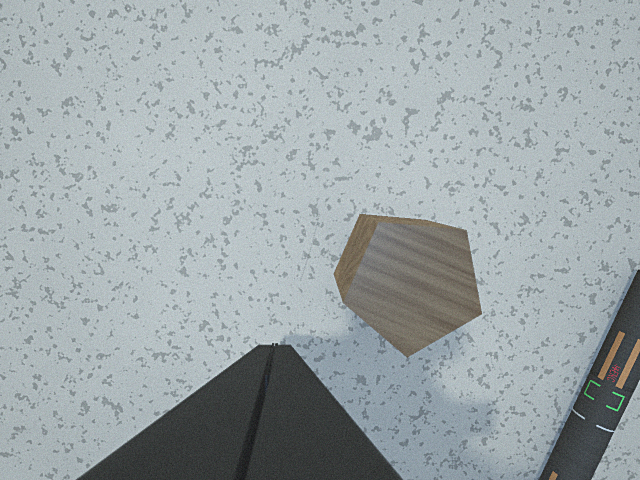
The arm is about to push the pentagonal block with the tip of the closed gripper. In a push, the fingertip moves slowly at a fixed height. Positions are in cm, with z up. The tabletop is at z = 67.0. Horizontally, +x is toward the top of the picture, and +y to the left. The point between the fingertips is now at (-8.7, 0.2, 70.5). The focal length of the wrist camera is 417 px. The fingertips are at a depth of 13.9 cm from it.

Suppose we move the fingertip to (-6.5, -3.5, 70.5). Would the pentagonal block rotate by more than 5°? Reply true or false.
false
